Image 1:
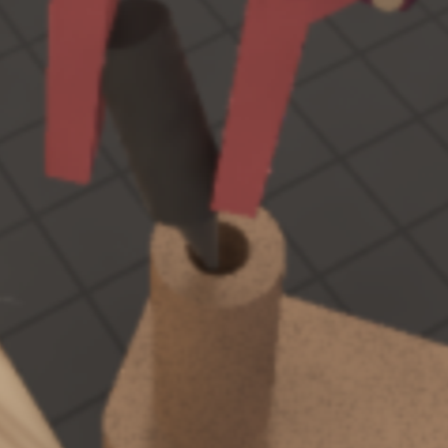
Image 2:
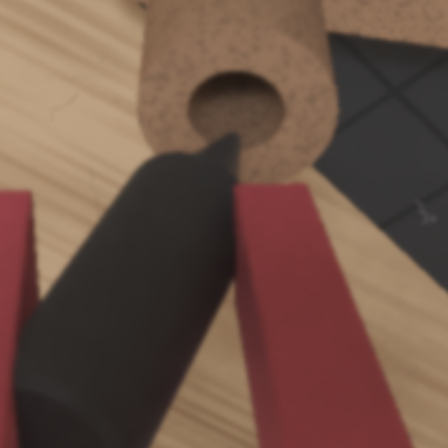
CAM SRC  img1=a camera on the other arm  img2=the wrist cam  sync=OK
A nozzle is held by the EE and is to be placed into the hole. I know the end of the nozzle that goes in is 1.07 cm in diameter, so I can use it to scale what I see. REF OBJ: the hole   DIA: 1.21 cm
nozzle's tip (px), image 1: x=213, y=264
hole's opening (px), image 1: x=217, y=247
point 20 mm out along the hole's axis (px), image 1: x=220, y=183
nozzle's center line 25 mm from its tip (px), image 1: x=177, y=167
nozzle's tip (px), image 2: x=233, y=139
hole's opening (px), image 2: x=235, y=111
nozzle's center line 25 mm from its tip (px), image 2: x=169, y=244
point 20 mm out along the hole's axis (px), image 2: x=238, y=213
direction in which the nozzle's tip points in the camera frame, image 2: [0.43, -0.35, 0.83]
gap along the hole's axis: 0 mm
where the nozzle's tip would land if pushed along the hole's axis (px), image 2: x=233, y=137
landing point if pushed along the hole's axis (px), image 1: x=213, y=266
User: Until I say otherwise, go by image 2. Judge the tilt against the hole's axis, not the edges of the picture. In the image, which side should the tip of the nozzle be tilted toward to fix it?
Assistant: Left
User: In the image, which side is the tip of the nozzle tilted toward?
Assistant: Right
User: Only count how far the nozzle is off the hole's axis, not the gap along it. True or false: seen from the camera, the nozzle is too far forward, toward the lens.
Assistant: False
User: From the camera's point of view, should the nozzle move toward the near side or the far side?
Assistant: Toward the near side.
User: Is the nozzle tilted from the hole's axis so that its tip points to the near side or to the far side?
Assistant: far side
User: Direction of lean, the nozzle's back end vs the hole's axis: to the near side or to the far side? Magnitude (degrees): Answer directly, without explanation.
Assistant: 8 degrees to the near side
